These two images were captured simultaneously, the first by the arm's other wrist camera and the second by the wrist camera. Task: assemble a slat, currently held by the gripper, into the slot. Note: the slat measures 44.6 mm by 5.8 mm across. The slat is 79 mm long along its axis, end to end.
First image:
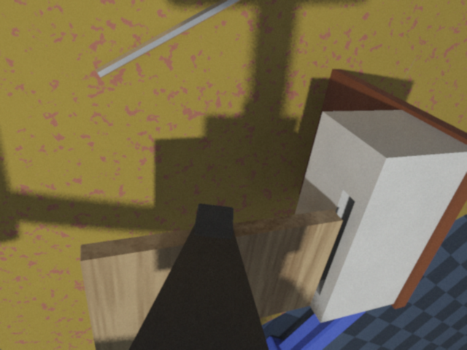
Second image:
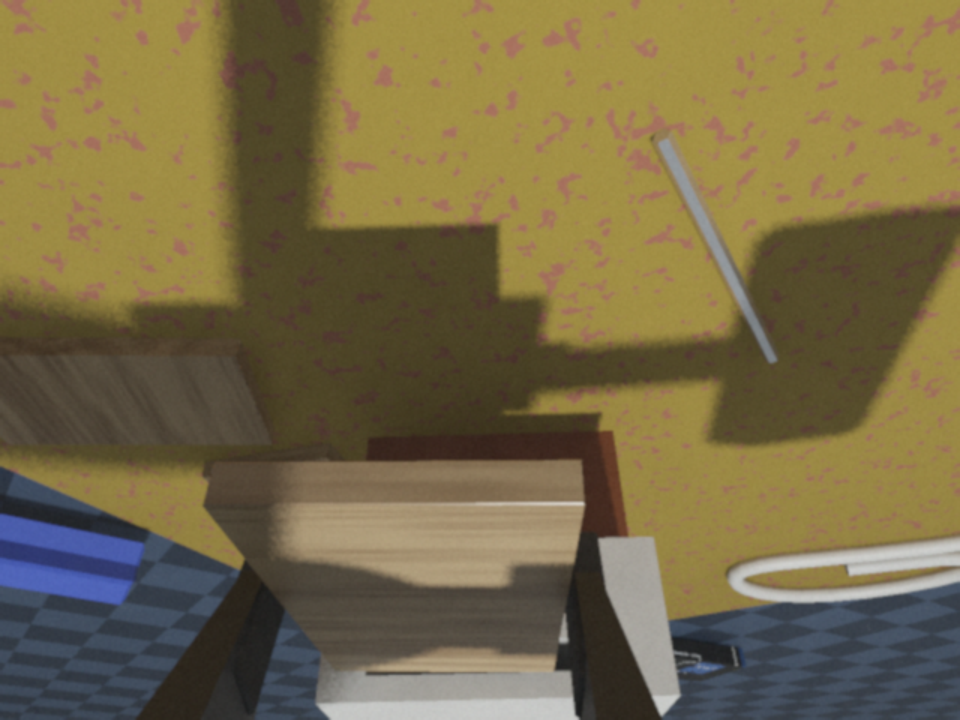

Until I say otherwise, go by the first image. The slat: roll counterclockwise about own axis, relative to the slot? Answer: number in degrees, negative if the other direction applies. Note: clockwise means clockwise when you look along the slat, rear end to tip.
-2
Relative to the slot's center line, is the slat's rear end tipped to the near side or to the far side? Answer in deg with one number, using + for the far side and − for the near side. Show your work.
Tip at [320, 261]
50 mm back along its center line: [186, 287]
If it were straight, that would be at [186, 286]
The difference has a component of 0.2 px to the far side
At about 0.57 px/mm, that's 0.2 / 0.57 = 0.4 mm
Its rear end leans asin(0.4 / 50) = 0° that way
Answer: 0
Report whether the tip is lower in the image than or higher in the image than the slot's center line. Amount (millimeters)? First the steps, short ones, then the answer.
Tip at [320, 261], slot at [330, 246]
Gap along the axis ≈ 2.7 mm
Pushed straight in, it lands at [327, 260]
Its miss has a component of 12.6 px toward the bottom of the picture
Scale that way ≈ 2.84 px/mm
Offset = 12.6 / 2.84 = 4.4 mm
Answer: lower, 4.4 mm
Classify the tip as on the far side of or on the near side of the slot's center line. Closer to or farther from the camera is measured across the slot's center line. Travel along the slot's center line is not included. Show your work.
The first image: tip at [320, 261], slot at [330, 246]
The second image: tip at [444, 656], slot at [474, 656]
Let g be the gap along the axis, d the offset away from the first image's camera, and s the offset downward in the first image
s ≈ 4.4 mm
In the first image it looks 4.5 mm out along the axis: 0.83 g + 0.55 d - 0.01 s = 4.5
In the second image it looks -6.2 mm across the axis (right is positive): -0.68 d - 0.73 s = -6.2
Solving: g = 2.6 mm, d = 4.4 mm
Answer: far side
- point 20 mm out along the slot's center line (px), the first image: [281, 255]
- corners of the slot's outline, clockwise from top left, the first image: [343, 189], [355, 201], [319, 295], [311, 282]
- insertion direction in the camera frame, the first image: [0.94, -0.08, 0.34]
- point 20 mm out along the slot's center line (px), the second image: [470, 628]
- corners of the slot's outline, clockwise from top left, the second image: [367, 642], [581, 637], [584, 670], [365, 675]
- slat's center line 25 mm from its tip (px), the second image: [433, 620]
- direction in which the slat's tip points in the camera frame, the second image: [0.04, 0.60, 0.80]
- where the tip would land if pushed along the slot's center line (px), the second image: [445, 660]
